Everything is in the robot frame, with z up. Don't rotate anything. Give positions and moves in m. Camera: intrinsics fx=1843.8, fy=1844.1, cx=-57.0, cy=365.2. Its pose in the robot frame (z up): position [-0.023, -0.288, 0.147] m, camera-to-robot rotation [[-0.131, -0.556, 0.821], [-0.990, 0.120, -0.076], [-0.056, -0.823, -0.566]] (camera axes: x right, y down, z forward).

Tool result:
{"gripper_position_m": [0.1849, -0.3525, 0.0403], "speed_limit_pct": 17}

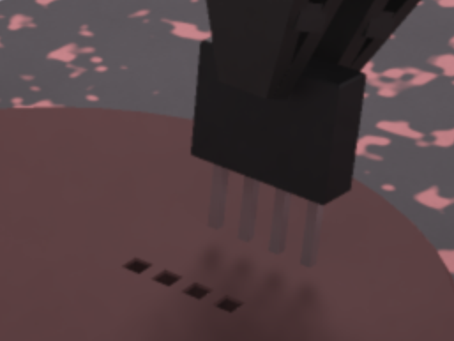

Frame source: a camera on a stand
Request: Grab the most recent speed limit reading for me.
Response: 17%
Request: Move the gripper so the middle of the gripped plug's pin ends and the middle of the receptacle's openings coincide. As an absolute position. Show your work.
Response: Now at [0.1849, -0.3525, 0.0403]
Move by [-0.0044, 0.0119, -0.0020]
x: 0.1849 - 0.0044 = 0.1805
y: -0.3525 + 0.0119 = -0.3406
z: 0.0403 - 0.0020 = 0.0383
=> [0.1805, -0.3406, 0.0383]
